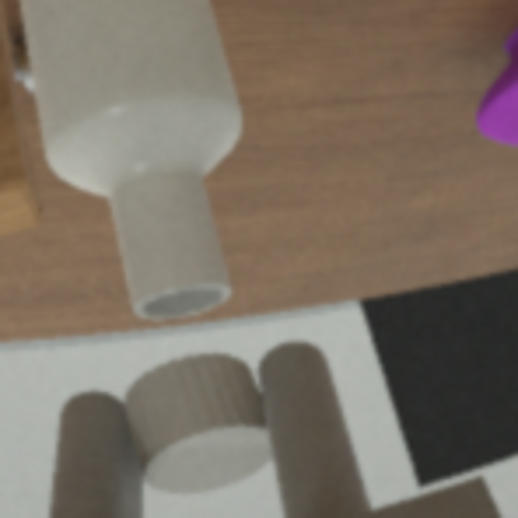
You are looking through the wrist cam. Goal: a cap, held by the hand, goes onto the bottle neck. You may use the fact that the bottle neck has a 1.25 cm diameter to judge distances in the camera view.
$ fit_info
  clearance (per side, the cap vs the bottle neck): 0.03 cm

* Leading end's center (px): (187, 389)
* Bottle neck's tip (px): (183, 303)
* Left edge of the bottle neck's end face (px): (134, 313)
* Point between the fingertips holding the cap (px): (199, 412)
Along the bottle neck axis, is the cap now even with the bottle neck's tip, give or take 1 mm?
No
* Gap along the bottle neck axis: 0.93 cm
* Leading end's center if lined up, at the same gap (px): (199, 370)
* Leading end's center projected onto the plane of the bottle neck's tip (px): (172, 325)
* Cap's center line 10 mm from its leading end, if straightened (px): (205, 460)
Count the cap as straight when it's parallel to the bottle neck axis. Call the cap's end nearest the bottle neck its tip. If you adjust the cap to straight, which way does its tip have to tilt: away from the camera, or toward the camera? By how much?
Toward the camera, 17 degrees
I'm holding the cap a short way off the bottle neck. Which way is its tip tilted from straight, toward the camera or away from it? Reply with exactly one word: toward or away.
away
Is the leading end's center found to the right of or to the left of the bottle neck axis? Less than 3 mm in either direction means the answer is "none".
none
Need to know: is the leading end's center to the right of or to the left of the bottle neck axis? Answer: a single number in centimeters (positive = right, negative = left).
-0.20
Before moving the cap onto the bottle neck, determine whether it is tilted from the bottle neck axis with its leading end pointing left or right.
Left
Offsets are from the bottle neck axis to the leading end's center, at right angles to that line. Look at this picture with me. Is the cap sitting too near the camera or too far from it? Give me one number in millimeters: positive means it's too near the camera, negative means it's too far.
-9.1 mm
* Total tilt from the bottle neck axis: 18°
